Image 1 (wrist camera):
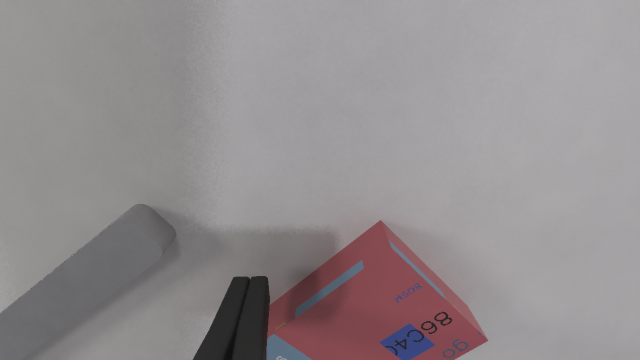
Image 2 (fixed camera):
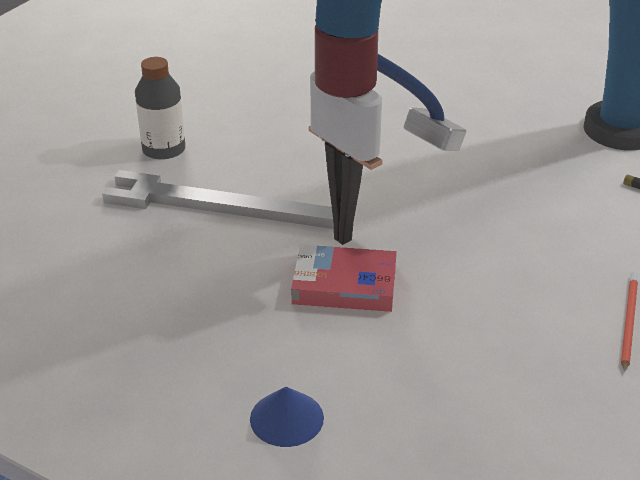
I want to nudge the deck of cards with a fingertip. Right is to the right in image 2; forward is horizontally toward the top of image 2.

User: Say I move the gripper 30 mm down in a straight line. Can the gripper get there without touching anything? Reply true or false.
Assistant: false
